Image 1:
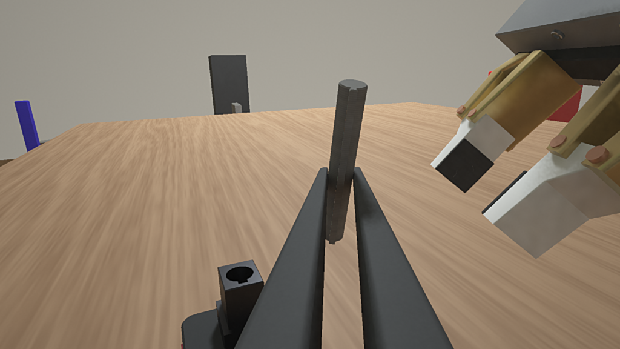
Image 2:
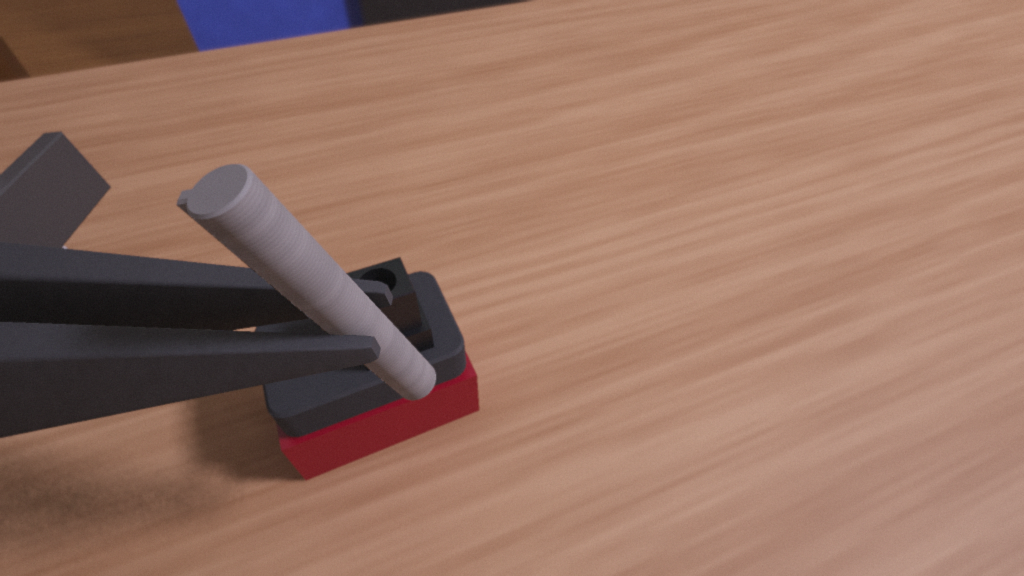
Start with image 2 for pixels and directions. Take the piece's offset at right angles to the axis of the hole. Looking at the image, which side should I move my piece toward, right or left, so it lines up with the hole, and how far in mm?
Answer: Left, 3.0 mm

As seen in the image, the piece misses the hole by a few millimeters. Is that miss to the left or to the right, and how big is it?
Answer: To the right, 3.0 mm

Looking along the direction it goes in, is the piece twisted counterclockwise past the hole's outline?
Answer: No.

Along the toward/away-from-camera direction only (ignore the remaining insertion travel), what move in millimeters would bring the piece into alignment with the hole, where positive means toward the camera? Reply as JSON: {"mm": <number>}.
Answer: {"mm": -37.7}

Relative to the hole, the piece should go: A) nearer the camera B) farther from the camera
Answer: B

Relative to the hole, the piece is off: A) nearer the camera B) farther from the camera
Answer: A

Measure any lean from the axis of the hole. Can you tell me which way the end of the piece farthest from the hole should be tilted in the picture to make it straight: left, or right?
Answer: Right

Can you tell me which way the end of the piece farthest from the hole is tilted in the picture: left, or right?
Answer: Left

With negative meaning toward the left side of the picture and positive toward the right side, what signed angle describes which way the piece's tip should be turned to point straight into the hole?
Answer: -17°
